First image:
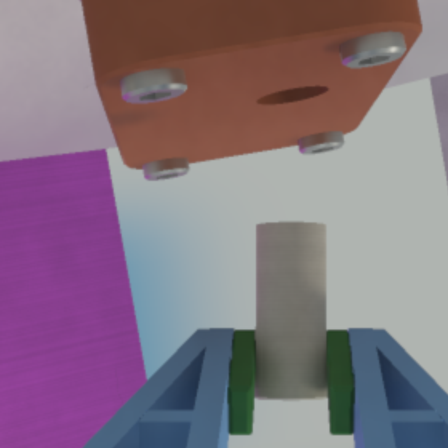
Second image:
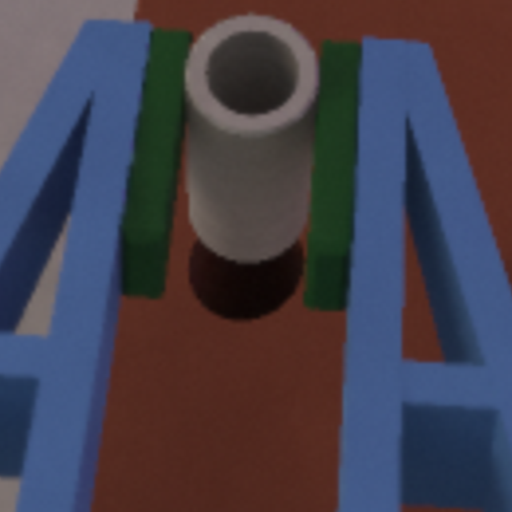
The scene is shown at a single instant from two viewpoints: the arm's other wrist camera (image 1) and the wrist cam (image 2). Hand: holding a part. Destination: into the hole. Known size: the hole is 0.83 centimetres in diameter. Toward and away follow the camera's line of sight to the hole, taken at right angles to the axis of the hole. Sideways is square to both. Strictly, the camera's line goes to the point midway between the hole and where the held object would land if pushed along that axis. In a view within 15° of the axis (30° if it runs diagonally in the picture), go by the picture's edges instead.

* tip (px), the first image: (291, 225)
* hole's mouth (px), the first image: (292, 95)
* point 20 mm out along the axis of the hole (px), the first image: (324, 270)
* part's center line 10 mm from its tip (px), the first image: (291, 315)
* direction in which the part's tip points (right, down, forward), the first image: [0.00, -1.00, 0.07]
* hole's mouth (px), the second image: (246, 264)
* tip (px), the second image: (248, 204)
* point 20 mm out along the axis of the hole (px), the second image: (193, 141)
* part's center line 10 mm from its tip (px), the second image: (250, 138)
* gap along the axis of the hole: 14.5 mm
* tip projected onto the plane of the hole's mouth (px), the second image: (283, 290)
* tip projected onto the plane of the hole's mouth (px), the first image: (267, 96)
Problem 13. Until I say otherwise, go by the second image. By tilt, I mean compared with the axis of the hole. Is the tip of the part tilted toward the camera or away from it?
away
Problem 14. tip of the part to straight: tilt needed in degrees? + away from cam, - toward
-4.6°
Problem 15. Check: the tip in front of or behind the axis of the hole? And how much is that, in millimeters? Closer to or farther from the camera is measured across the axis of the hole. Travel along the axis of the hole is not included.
2.9 mm in front
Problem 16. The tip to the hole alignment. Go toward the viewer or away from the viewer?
away
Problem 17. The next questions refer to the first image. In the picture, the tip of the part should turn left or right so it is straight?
left
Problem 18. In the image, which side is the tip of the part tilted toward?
Right
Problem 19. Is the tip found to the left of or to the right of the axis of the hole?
left
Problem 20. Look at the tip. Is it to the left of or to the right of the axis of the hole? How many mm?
2.7 mm left
